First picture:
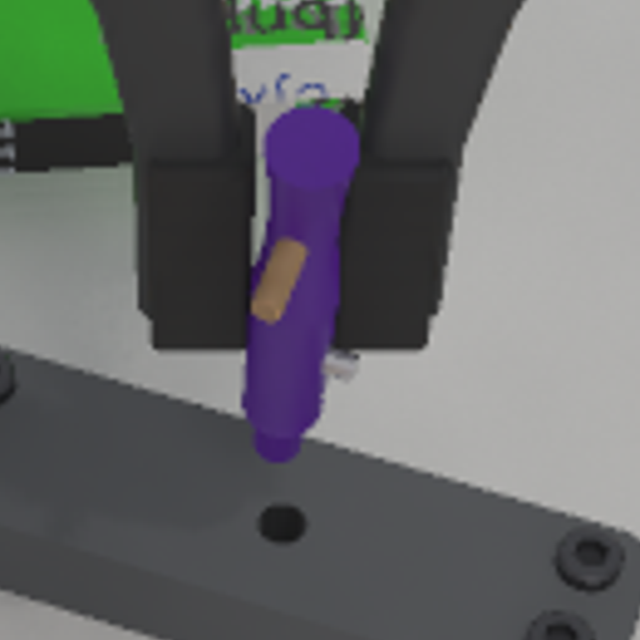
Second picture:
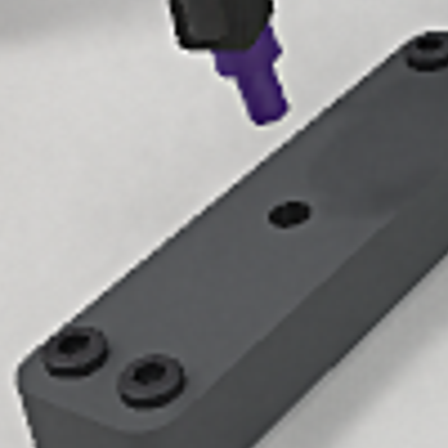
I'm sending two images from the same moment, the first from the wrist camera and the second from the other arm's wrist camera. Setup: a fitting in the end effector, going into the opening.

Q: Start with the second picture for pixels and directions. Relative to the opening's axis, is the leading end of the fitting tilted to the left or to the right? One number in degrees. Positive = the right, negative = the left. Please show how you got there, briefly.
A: Leading end at [269, 113]
10 mm back along its center line: [237, 27]
If it were straight, that would be at [253, 25]
The difference has a component of 15.9 px to the left
At about 10.86 px/mm, that's 15.9 / 10.86 = 1.5 mm
Its tail end leans asin(1.5 / 10) = 9° that way, so its leading end points to the right
Answer: 9
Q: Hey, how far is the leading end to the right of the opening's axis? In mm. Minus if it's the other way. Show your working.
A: Leading end at [269, 113], opening at [290, 214]
Gap along the axis ≈ 11.5 mm
Pushed straight in, it lands at [287, 209]
Its miss has a component of 1.4 px to the left
Scale that way ≈ 10.27 px/mm
Offset = 1.4 / 10.27 = 0.1 mm
Answer: -0.1
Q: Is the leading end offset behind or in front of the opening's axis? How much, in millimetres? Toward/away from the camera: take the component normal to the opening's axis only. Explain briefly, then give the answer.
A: The second picture: leading end at [269, 113], opening at [290, 214]
The first picture: leading end at [277, 443], opening at [282, 524]
Let g be the gap along the axis, d the offset away from the second picture's camera, and s the offset to the right in the second picture
s ≈ -0.1 mm
In the second picture it looks 9.9 mm out along the axis: 0.81 g + 0.58 d = 9.9
In the first picture it looks -0.8 mm across the axis (right is positive): -0.88 d - 0.47 s = -0.8
Solving: g = 11.5 mm, d = 1.0 mm
Answer: 1.0 mm behind
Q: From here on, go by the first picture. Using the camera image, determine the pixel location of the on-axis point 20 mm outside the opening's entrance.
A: [291, 367]
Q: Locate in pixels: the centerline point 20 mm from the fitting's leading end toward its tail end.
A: [294, 300]
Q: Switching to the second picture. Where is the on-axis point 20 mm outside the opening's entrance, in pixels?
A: [258, 44]
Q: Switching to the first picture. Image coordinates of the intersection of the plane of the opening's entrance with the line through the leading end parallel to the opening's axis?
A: [273, 529]
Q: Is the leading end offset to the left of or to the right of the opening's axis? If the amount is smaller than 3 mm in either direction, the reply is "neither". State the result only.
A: neither
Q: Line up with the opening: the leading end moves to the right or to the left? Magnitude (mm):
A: 0.8 mm right
